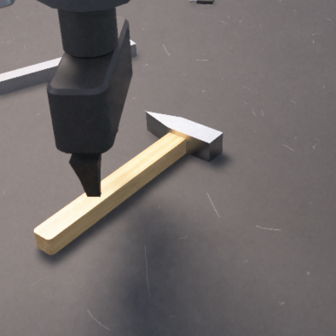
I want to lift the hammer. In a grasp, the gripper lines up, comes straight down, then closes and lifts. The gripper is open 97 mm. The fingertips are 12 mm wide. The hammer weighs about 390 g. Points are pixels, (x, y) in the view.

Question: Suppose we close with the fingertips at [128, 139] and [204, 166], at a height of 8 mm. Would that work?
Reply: Yes.
